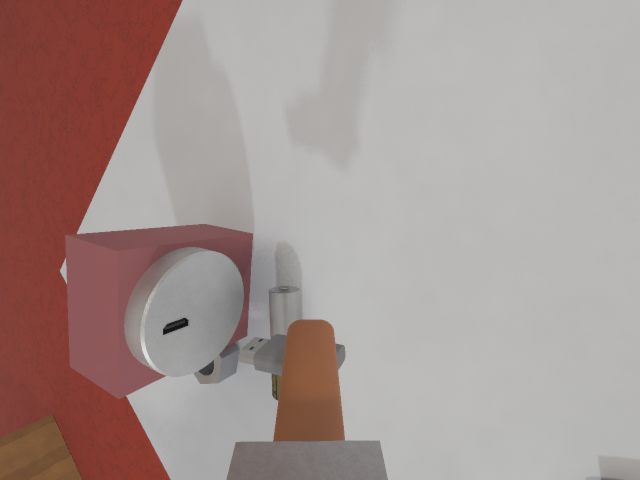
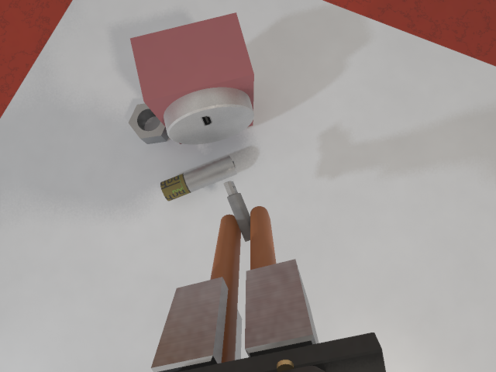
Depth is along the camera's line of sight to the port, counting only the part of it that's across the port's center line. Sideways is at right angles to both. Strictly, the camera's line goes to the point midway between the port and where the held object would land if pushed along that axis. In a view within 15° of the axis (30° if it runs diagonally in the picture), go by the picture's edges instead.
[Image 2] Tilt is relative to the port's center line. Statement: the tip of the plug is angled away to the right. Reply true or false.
false
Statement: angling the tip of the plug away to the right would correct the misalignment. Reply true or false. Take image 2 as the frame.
true
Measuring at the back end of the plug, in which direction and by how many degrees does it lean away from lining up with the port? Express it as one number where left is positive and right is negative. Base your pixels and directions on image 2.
-8°
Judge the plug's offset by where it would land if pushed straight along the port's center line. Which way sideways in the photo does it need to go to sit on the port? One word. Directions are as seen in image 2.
left
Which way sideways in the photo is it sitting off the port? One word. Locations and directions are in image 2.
right
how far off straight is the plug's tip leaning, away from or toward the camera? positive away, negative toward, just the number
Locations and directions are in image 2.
-4°
